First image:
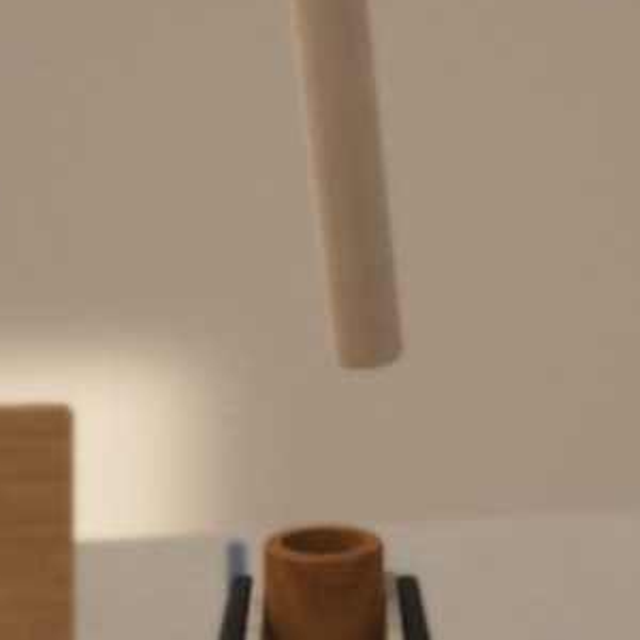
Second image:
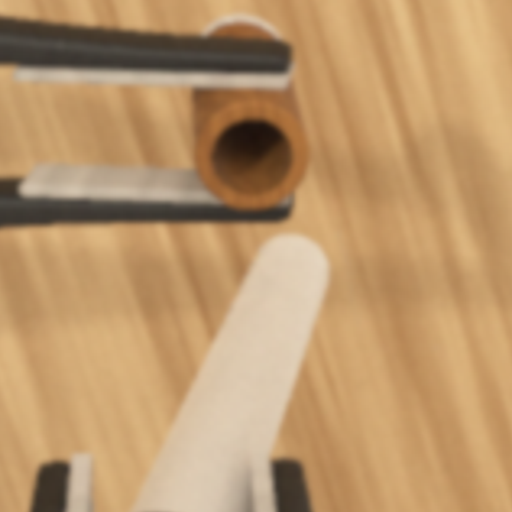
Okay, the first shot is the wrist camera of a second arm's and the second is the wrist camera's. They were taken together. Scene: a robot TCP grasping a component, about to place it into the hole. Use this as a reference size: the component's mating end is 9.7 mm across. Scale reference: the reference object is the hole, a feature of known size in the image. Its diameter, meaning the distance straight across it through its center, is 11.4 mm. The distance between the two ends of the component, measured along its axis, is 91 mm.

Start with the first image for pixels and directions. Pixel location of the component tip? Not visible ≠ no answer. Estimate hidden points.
(369, 357)
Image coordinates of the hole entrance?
(323, 541)
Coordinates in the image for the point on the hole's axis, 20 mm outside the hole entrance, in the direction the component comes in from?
(321, 392)
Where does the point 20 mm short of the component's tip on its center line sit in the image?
(352, 213)
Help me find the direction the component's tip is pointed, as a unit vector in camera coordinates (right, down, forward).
[0.12, 0.96, 0.26]
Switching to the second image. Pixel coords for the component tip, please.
(292, 269)
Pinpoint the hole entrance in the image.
(252, 156)
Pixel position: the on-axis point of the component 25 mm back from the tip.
(264, 336)
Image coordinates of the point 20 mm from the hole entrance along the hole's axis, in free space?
(259, 210)
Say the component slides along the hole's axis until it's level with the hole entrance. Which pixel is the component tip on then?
(280, 200)
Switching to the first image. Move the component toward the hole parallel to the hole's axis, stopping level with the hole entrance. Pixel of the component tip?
(371, 532)
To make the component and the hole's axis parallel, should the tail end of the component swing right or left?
Right
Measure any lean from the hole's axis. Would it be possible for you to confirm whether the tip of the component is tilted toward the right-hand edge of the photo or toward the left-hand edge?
It is tilted toward the right-hand edge.
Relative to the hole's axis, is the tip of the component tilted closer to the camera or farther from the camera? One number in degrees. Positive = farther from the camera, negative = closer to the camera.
11
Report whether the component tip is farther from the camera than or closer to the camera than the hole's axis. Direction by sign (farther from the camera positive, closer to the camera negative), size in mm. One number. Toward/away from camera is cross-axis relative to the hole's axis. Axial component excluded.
4
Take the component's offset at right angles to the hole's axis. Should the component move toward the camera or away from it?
toward
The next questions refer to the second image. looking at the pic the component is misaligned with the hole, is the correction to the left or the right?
to the left
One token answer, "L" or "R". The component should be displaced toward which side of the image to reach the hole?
L
